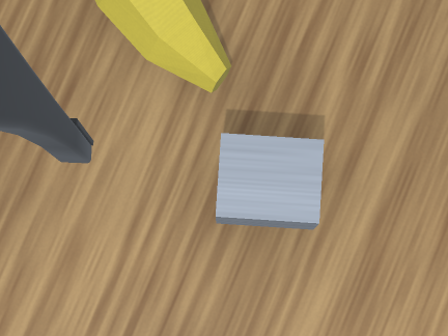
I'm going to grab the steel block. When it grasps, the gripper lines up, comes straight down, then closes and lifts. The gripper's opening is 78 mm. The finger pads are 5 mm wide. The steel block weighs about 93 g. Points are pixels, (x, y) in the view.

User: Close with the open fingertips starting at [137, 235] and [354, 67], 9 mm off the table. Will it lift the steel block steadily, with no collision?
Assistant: No.
